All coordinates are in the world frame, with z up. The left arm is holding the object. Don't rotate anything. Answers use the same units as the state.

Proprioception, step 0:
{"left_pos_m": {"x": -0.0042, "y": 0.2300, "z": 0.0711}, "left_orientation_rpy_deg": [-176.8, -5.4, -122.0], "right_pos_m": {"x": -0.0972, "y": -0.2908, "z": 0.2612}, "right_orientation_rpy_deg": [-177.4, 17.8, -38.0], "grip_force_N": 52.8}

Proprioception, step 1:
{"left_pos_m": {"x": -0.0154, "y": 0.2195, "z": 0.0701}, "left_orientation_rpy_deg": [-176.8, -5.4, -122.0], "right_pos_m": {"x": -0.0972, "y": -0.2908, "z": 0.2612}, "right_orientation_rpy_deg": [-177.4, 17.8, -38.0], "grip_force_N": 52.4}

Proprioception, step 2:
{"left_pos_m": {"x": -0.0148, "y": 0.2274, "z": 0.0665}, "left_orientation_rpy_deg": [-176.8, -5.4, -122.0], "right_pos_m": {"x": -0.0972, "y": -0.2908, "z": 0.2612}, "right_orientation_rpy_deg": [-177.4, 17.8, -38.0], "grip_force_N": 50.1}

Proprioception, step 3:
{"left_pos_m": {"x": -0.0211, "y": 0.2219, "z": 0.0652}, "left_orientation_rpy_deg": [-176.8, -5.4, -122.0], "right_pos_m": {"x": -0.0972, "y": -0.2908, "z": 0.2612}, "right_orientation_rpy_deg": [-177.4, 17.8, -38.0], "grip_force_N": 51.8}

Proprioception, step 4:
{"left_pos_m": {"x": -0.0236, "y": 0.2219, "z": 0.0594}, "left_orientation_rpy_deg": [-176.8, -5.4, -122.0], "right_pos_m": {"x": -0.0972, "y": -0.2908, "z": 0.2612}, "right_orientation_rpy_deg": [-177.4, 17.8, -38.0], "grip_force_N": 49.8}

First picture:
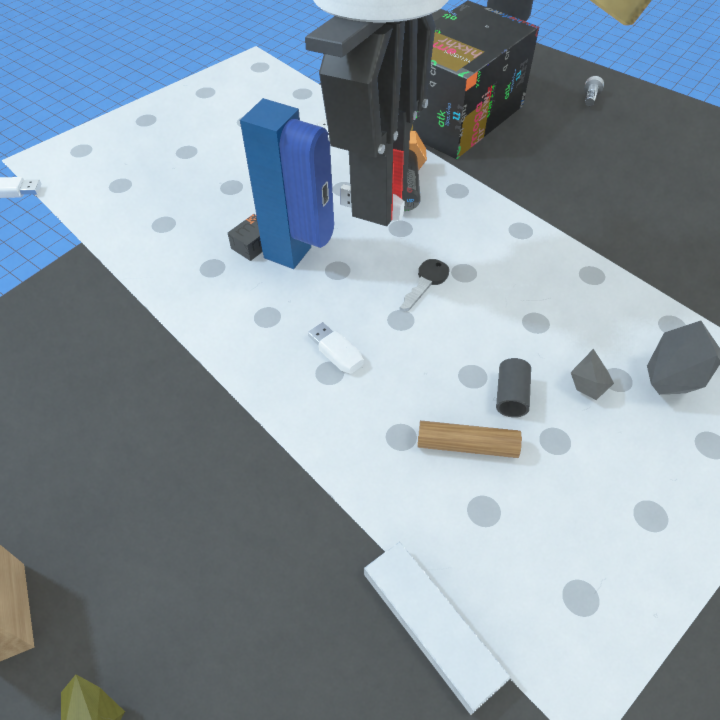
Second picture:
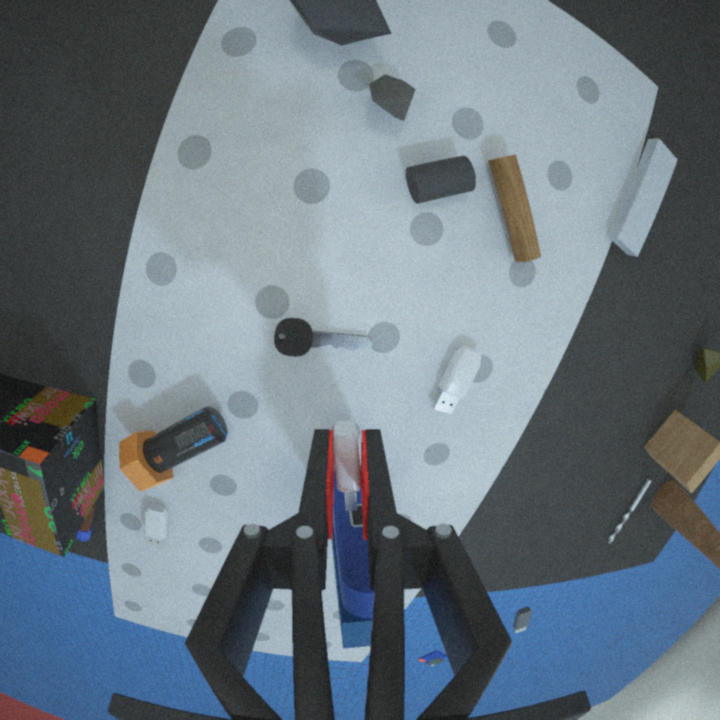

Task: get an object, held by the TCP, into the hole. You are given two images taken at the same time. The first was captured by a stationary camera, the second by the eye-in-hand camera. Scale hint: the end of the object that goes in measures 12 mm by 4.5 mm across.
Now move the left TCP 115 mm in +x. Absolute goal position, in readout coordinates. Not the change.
{"x": 0.0914, "y": 0.2219, "z": 0.0594}
